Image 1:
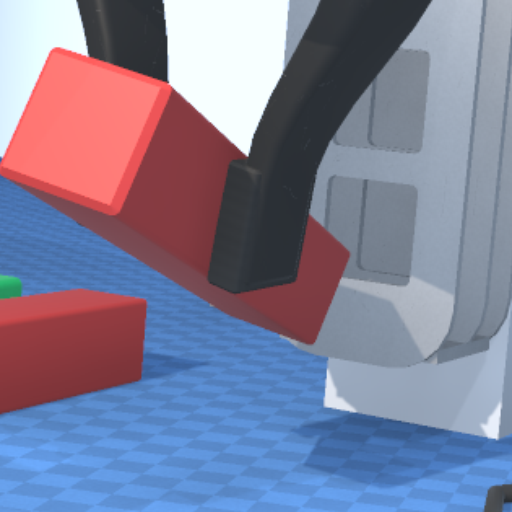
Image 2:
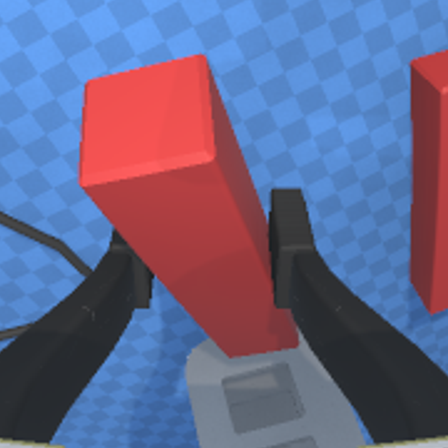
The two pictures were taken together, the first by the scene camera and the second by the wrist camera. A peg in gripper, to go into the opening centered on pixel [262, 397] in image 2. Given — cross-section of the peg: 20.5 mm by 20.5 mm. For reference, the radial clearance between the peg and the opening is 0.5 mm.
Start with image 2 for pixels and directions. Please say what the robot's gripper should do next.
Tilt the peg's rear end 7 degrees to the right and 19 degrees away from the viewer, pivoting on its tip. Roll it 10 degrees anticlockwise, as seen from its rear end. Shift the peg 3.2 mm to the left and 10.6 mm toward the viewer. Then push it straight in.
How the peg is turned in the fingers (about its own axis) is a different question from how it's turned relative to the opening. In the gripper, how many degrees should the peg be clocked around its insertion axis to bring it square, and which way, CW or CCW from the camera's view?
4° CW
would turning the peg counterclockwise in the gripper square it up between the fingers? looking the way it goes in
no
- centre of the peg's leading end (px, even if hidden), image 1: (288, 283)
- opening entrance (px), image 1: (368, 230)
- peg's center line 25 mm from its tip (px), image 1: (248, 253)
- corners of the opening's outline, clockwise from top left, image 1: (328, 174), (418, 185), (409, 287), (319, 274)
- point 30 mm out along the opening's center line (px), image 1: (298, 236)
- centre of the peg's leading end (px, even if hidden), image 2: (260, 320)
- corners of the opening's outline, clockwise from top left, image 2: (220, 378), (287, 360), (306, 416), (234, 435)
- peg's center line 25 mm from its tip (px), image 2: (242, 290)
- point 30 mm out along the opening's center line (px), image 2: (251, 340)
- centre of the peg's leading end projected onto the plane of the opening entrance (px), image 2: (267, 367)
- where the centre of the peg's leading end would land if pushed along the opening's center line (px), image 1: (346, 275)
